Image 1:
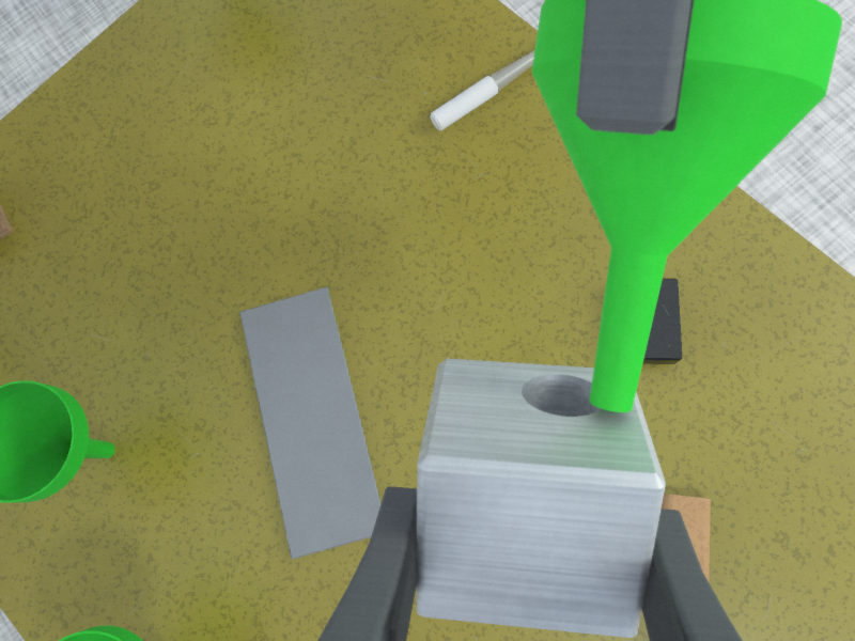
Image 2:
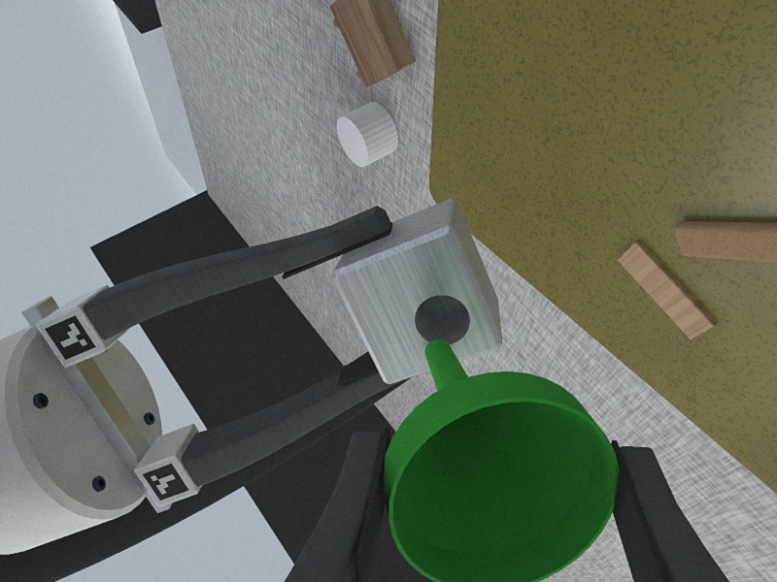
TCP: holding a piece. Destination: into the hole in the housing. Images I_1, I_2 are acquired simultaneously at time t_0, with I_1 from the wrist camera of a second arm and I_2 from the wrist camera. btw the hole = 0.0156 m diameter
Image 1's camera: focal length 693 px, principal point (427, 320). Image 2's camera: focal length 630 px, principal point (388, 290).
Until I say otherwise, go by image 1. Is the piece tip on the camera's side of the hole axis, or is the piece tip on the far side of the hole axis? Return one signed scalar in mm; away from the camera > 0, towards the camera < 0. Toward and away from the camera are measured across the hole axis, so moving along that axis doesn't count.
-3.4
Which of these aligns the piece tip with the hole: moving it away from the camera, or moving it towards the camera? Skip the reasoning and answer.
away
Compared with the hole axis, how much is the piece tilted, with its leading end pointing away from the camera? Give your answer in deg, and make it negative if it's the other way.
-14
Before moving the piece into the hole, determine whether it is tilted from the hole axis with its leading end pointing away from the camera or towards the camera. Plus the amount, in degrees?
14° towards
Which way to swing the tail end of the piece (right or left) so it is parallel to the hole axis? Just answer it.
left
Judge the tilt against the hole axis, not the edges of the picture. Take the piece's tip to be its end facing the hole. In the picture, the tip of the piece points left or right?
left
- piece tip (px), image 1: (610, 405)
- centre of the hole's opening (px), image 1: (563, 394)
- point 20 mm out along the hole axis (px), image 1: (574, 295)
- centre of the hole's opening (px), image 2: (442, 320)
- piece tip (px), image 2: (437, 350)
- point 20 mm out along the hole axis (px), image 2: (438, 353)
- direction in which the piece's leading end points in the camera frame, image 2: [-0.13, -0.36, 0.93]
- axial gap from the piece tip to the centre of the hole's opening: 1.1 mm
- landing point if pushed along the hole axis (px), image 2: (437, 349)
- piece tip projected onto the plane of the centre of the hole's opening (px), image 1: (609, 410)
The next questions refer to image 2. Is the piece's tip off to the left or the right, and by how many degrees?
The left, 14°
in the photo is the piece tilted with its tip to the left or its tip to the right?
left
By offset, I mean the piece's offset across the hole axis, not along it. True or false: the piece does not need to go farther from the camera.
True
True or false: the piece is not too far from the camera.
False
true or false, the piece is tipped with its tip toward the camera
false
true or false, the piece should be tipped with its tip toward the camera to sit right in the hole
true
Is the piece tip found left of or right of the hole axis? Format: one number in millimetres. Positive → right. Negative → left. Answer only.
-0.4
